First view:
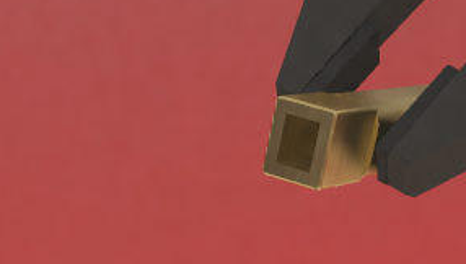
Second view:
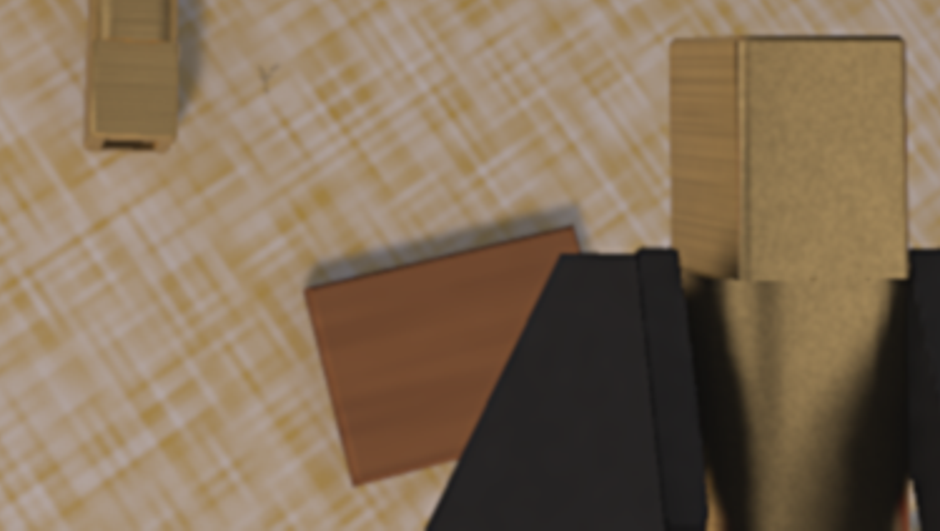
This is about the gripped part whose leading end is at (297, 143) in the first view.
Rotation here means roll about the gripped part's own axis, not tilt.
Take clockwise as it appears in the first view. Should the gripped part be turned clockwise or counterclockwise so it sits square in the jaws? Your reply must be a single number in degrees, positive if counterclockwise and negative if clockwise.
-13
